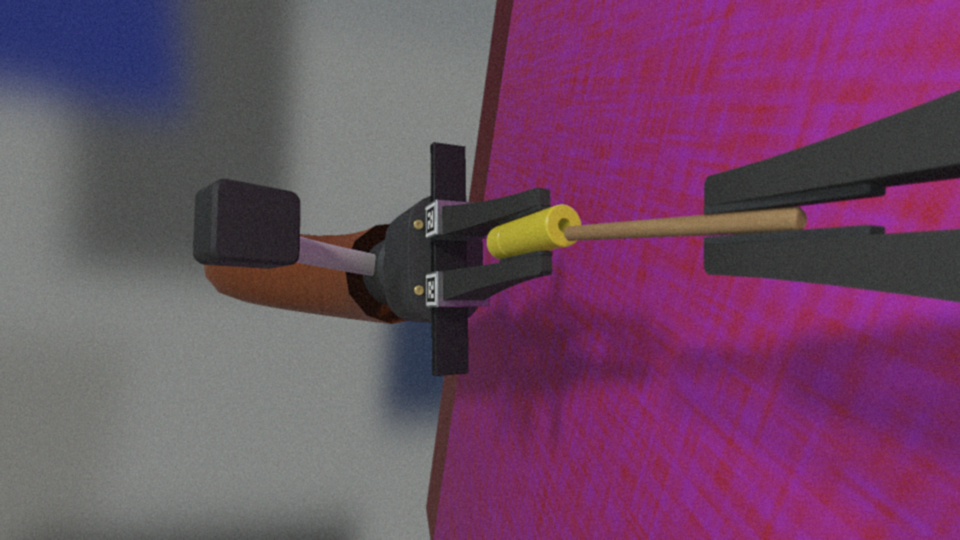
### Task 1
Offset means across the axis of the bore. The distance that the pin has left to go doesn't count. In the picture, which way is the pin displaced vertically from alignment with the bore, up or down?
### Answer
Down
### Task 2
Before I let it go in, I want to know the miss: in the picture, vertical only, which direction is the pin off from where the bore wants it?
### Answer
Down
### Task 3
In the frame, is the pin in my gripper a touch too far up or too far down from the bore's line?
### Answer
down
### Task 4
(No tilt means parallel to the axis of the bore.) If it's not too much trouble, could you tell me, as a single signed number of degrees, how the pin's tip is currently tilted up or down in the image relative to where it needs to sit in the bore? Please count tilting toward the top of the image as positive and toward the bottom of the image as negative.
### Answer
+7°
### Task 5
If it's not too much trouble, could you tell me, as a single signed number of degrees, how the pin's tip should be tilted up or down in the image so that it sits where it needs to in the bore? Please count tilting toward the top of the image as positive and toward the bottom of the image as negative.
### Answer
-7°
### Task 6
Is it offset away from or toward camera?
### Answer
Toward
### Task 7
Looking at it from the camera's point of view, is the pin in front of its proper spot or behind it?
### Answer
front
